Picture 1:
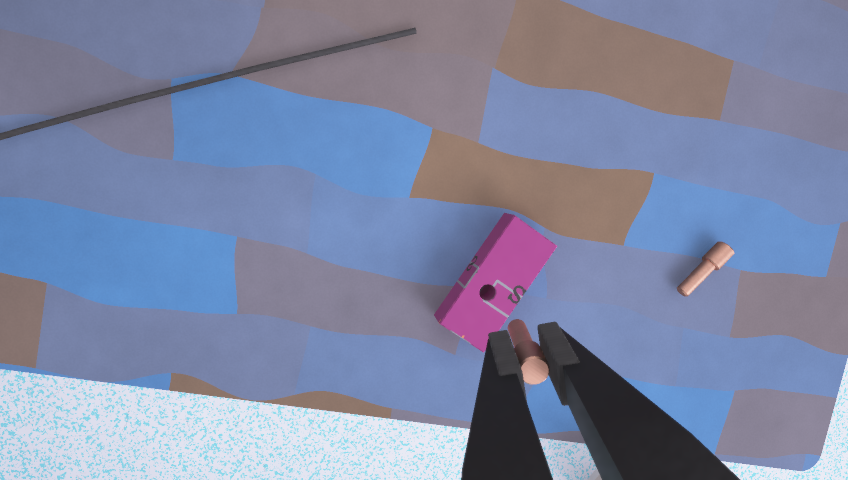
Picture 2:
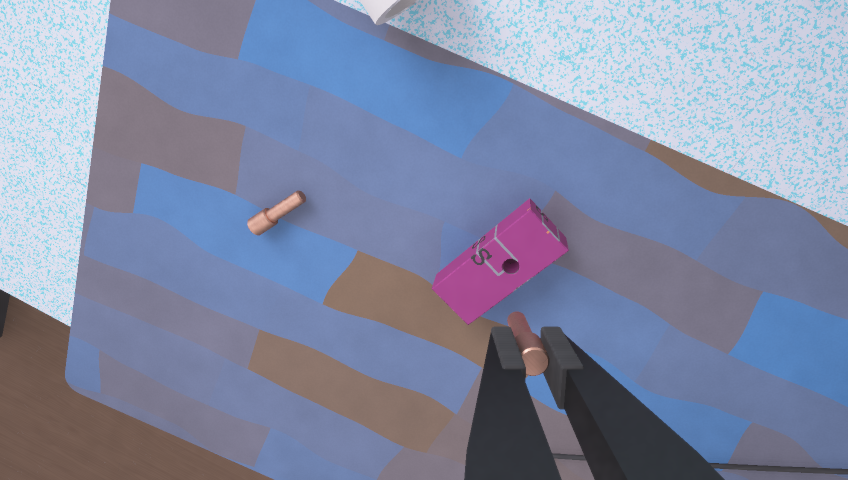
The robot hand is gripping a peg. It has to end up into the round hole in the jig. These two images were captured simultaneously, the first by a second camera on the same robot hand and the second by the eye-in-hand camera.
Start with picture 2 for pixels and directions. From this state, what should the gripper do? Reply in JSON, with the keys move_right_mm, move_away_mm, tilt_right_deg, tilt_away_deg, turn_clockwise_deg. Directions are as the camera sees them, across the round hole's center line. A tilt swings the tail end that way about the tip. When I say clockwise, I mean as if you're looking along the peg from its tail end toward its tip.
{"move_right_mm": -2.4, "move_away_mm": 1.6, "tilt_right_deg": -10, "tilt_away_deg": 7, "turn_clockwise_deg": 0}
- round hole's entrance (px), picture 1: (487, 292)
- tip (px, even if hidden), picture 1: (516, 326)
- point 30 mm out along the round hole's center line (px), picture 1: (508, 309)
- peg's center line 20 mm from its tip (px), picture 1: (527, 354)
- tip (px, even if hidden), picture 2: (516, 319)
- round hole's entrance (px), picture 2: (510, 266)
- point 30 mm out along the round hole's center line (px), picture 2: (509, 301)
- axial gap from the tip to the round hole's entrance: 45.1 mm
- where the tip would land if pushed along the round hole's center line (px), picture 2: (516, 263)
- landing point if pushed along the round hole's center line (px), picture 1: (483, 297)
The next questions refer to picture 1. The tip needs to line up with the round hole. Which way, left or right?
right
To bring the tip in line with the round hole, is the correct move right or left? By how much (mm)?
right, 2.0 mm
